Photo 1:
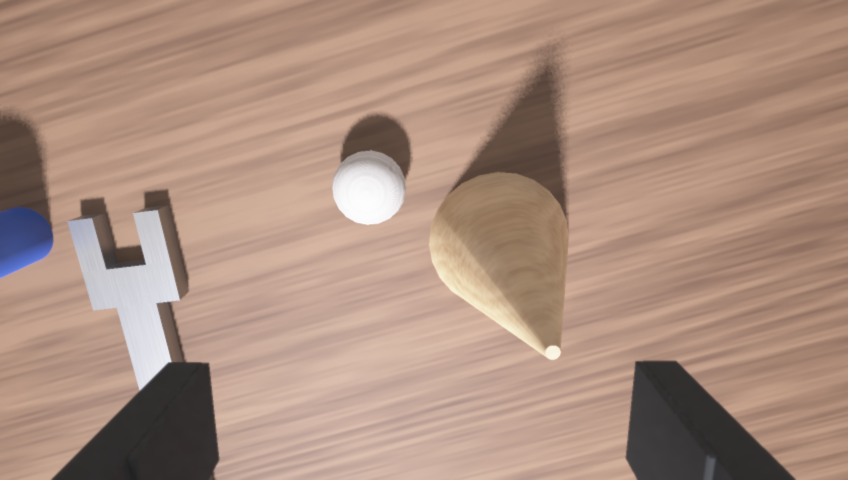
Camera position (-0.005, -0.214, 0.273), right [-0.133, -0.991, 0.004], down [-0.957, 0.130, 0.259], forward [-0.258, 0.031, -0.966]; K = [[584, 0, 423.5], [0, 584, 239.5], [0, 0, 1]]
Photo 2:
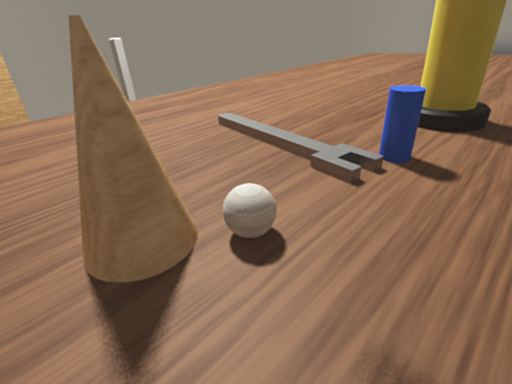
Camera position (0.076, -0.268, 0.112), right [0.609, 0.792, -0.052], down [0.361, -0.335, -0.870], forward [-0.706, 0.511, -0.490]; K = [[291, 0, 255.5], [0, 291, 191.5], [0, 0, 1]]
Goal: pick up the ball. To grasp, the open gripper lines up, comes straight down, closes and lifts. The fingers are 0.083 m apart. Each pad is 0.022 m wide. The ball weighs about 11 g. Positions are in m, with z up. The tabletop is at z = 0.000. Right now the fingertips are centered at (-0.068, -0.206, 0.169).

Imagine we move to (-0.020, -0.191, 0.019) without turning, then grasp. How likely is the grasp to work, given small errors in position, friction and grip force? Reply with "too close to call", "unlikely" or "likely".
unlikely

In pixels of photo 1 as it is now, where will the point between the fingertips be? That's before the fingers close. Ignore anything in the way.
(372, 126)

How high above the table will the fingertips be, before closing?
0.019 m
